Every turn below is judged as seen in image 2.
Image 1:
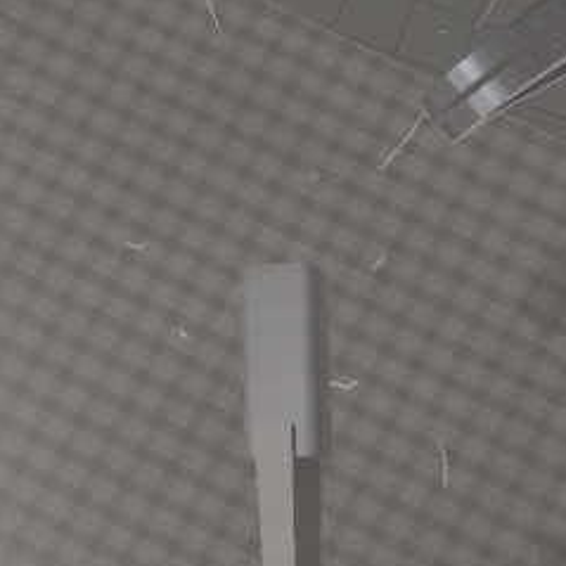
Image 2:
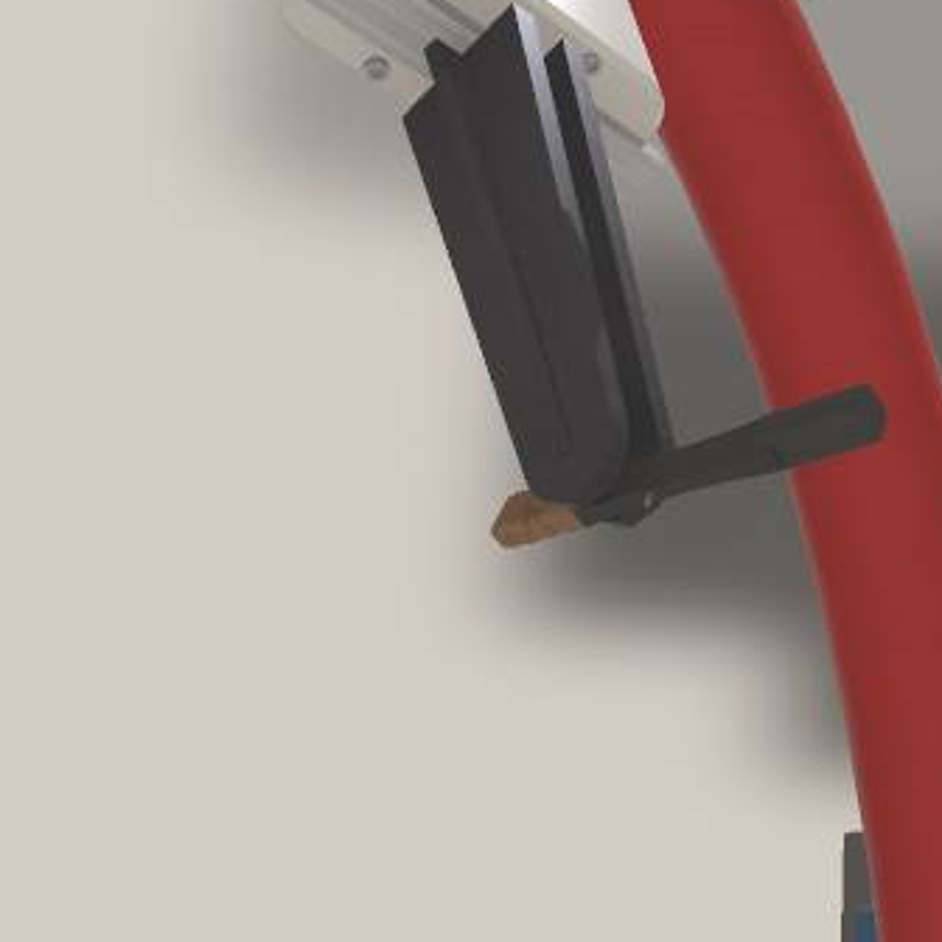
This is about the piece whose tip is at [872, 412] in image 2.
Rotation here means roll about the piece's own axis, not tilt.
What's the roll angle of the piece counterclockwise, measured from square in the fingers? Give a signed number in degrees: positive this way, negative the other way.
-28.5

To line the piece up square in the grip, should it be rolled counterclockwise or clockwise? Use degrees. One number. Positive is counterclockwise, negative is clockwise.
28.5
